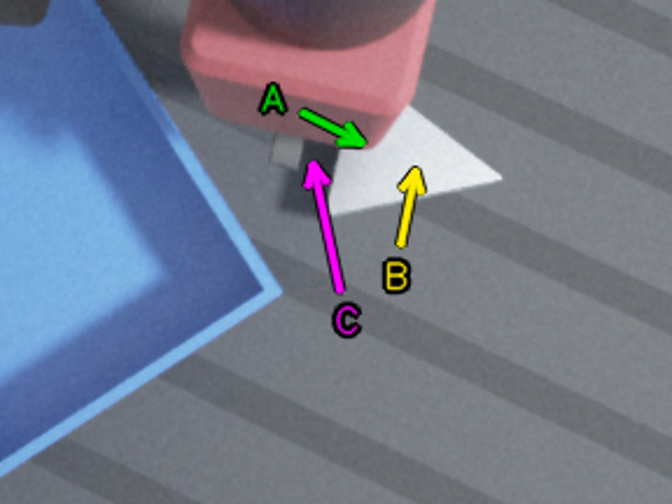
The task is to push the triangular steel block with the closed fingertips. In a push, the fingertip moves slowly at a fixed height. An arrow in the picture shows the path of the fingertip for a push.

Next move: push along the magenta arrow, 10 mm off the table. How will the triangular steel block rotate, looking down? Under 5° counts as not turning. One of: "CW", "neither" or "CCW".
CW

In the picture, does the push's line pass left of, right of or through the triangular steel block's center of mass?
Left of it

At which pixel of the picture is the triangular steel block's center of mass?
[392, 157]

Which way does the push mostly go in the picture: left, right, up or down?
up

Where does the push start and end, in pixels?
From [339, 289] to [313, 165]
